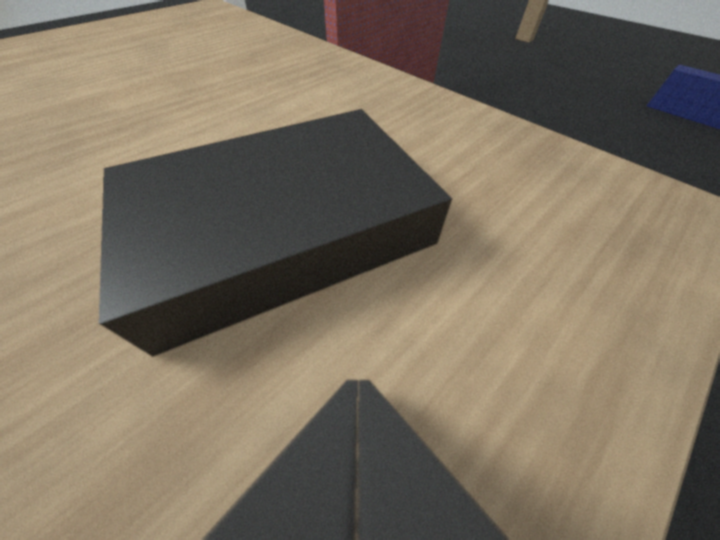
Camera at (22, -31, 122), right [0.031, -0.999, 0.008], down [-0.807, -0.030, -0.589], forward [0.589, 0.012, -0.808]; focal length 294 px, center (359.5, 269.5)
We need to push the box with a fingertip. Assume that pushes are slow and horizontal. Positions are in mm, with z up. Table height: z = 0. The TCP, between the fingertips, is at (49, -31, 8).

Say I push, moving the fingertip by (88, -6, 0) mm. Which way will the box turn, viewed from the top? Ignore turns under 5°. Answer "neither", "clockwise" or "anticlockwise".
anticlockwise

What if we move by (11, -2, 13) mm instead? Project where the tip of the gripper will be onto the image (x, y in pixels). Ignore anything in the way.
(366, 352)
